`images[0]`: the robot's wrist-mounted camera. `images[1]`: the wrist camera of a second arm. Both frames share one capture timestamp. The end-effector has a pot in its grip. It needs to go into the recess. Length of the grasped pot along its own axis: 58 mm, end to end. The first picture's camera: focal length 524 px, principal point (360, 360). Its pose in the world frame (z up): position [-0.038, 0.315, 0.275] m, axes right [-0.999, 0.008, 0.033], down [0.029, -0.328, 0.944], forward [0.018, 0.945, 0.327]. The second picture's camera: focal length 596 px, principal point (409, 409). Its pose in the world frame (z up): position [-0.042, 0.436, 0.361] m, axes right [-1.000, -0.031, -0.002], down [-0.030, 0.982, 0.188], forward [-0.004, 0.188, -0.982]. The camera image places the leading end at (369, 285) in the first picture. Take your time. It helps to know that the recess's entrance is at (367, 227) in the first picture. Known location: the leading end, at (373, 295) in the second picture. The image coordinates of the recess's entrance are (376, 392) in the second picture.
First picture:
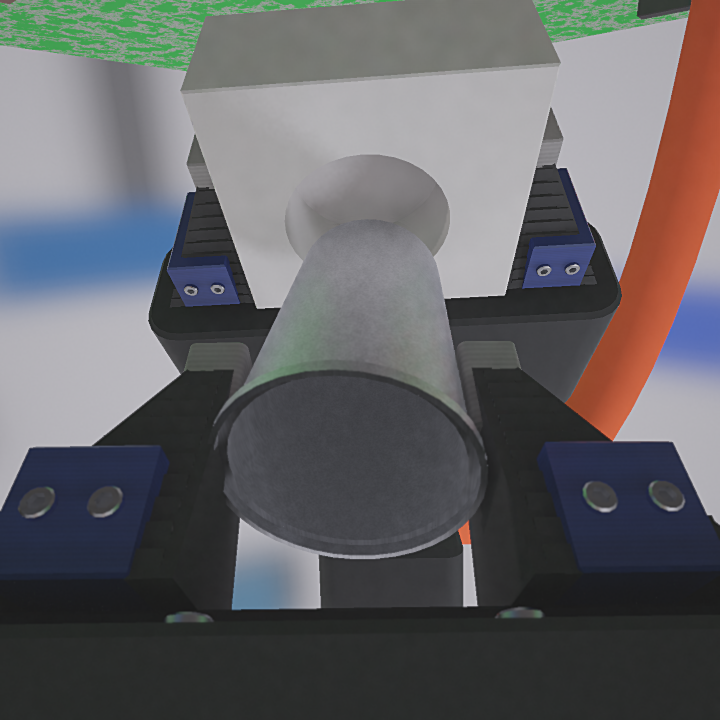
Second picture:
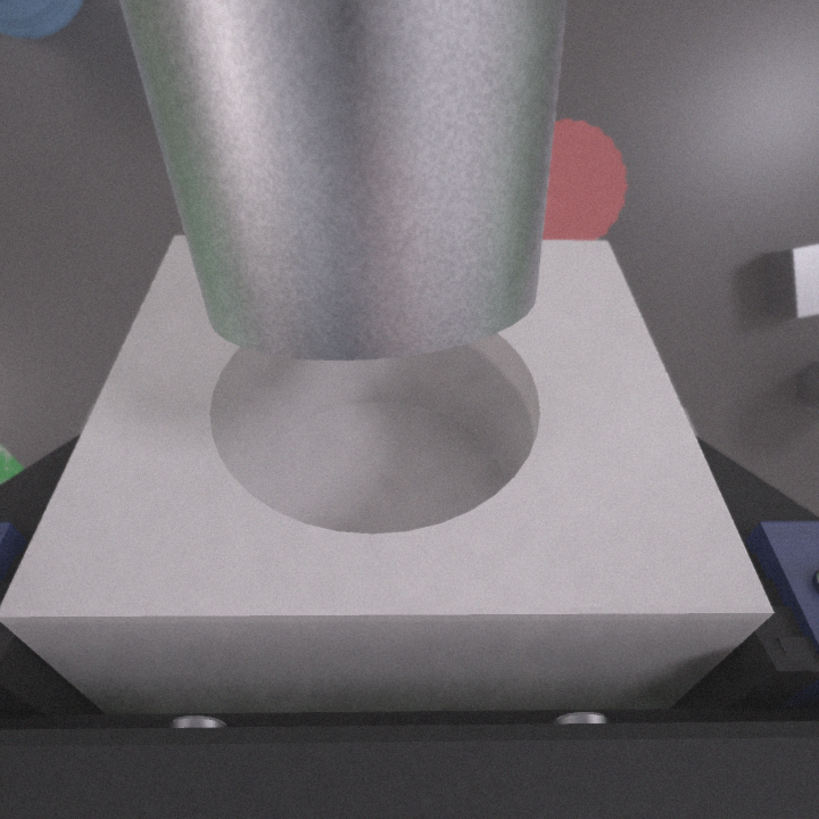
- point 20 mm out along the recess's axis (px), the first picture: (369, 287)
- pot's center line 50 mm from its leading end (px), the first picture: (350, 440)
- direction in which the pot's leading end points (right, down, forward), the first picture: [0.08, -0.60, 0.79]
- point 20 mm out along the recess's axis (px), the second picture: (373, 253)
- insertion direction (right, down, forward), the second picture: [-0.02, 0.68, 0.73]
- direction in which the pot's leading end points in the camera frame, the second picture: [0.05, 0.88, 0.48]
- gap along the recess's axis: 16.9 mm
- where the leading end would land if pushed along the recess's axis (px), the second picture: (376, 408)
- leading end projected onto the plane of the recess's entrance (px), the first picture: (368, 235)
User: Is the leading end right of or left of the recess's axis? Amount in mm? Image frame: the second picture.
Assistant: left, 0.1 mm
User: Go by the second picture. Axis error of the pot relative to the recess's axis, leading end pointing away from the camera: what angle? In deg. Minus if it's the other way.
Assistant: -19
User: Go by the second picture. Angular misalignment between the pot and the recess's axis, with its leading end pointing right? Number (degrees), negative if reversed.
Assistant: +3
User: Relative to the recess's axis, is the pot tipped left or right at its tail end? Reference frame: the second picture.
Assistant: left
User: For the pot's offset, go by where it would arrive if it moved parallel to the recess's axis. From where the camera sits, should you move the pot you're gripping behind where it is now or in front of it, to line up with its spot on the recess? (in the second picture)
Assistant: Behind
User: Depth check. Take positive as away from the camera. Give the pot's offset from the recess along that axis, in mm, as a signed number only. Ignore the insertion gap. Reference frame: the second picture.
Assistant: -2.8
